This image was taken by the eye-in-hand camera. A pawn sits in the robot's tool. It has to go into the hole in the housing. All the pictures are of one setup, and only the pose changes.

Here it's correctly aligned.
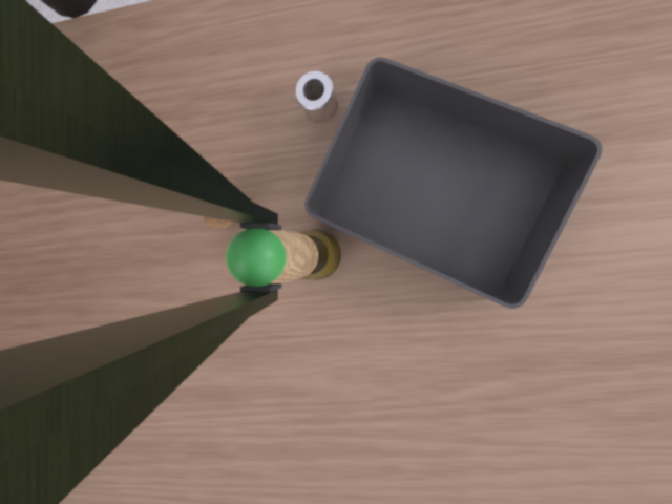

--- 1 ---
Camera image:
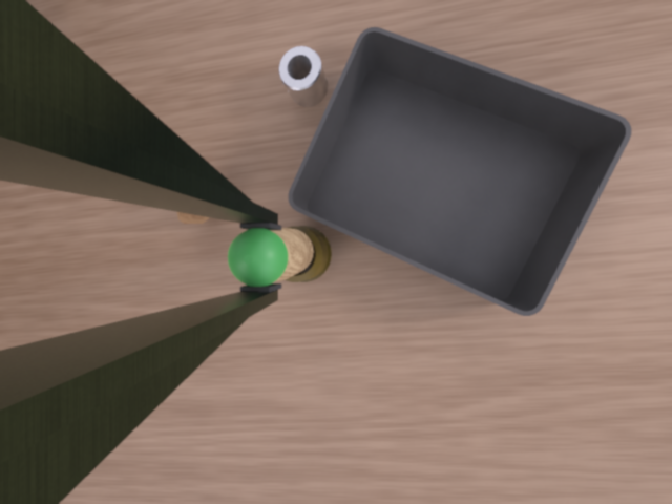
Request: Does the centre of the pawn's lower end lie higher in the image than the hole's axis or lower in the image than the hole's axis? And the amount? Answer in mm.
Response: higher, 2.0 mm

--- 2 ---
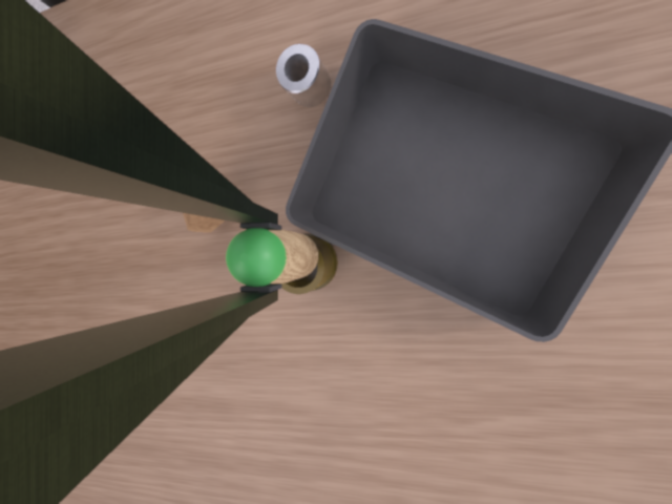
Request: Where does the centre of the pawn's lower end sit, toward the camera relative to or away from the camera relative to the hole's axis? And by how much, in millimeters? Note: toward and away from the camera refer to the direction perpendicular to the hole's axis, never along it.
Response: toward, 3.2 mm
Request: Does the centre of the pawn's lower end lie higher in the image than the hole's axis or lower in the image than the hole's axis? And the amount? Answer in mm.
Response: higher, 6.3 mm

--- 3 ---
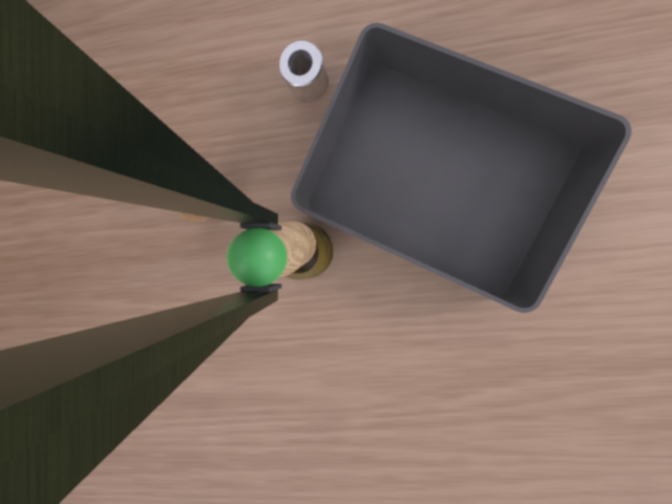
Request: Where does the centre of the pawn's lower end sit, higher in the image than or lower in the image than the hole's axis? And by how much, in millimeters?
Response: higher, 5.7 mm
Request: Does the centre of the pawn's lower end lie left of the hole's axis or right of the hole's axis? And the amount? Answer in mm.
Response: right, 0.4 mm

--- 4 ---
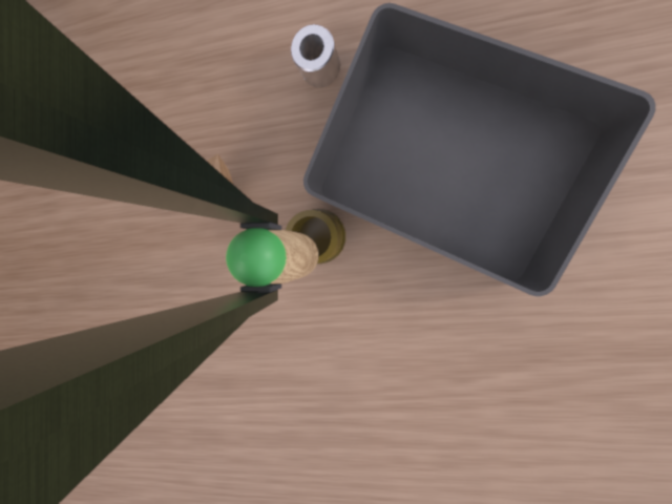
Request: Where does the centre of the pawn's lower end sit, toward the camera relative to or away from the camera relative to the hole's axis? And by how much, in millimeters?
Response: away, 6.7 mm
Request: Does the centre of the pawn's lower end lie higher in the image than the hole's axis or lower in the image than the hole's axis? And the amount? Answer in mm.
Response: lower, 9.4 mm

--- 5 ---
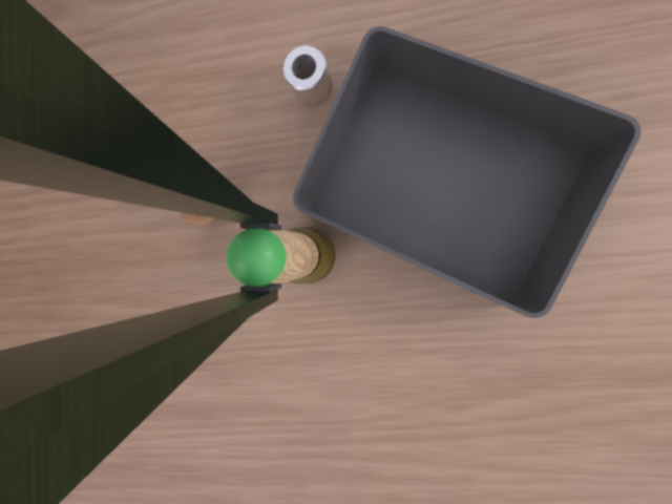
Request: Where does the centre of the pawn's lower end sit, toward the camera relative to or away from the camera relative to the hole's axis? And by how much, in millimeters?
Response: 0.0 mm
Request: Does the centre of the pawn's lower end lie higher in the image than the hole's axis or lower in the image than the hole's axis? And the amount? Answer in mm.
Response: 0.0 mm

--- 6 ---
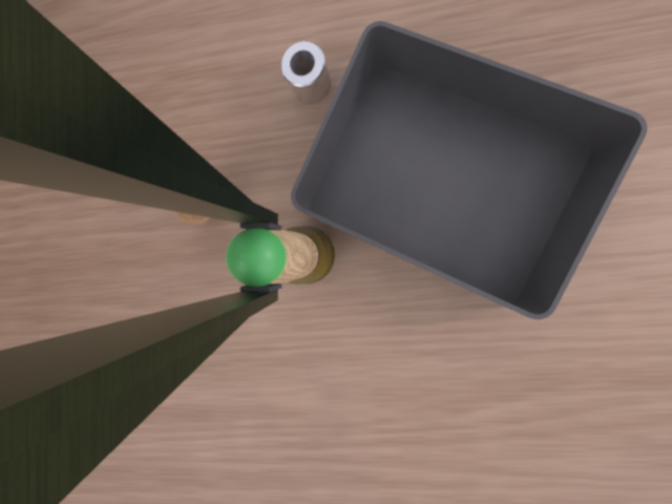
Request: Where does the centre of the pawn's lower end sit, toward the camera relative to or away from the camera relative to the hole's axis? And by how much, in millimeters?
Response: toward, 0.1 mm
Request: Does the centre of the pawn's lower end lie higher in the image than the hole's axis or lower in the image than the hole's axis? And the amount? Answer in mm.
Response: lower, 0.1 mm

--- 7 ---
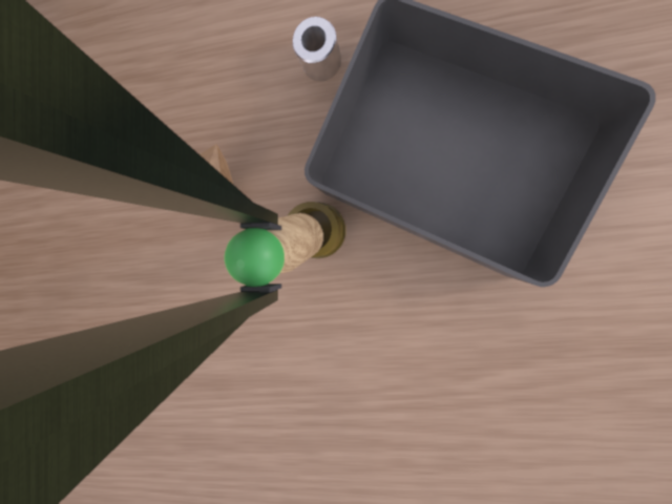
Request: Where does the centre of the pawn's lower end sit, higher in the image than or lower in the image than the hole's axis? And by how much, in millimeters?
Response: lower, 4.1 mm
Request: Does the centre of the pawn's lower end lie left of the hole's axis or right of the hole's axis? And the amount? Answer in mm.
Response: left, 2.9 mm
